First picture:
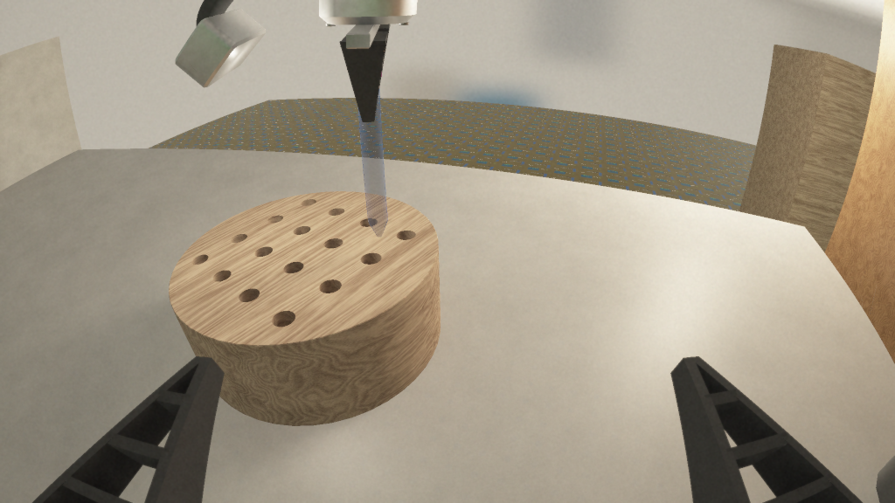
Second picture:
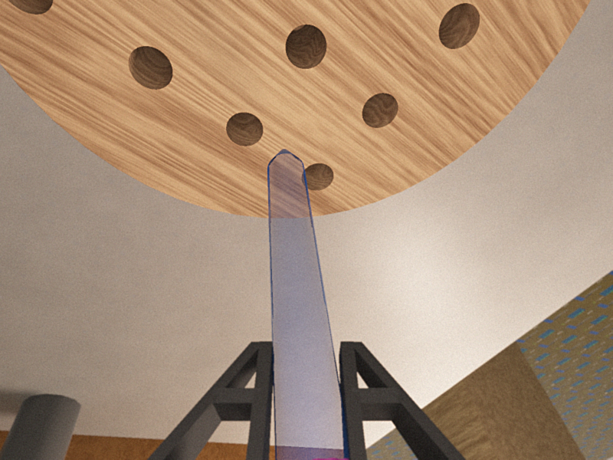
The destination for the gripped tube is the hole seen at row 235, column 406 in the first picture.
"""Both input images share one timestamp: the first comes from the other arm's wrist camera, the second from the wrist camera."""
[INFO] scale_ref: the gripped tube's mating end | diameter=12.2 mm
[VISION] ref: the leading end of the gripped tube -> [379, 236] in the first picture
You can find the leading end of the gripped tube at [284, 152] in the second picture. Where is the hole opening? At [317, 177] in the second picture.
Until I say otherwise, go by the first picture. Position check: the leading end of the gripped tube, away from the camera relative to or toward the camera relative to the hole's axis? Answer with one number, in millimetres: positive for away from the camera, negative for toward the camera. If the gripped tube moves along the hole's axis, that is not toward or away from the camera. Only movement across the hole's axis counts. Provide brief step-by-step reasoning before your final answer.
The first picture: tip at [379, 236], hole at [406, 235]
The second picture: tip at [284, 152], hole at [317, 177]
Let g be the gap along the axis, d the offset away from the first picture's camera, and s the offset to the right in the first picture
s ≈ -17.0 mm
In the first picture it looks 0.7 mm out along the axis: 0.87 g + 0.49 d + 0.02 s = 0.7
In the second picture it looks -9.3 mm across the axis (right is positive): 0.99 d - 0.16 s = -9.3
Solving: g = 8.0 mm, d = -12.1 mm
Answer: -12.1
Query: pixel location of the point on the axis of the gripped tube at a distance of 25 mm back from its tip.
[376, 199]
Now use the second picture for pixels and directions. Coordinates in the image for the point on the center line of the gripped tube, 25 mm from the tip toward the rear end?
[288, 195]
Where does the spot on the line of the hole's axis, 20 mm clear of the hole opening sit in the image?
[325, 208]
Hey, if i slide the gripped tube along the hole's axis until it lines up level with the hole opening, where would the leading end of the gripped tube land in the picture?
[282, 141]
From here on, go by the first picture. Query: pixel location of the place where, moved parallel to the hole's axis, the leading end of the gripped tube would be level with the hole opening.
[380, 246]
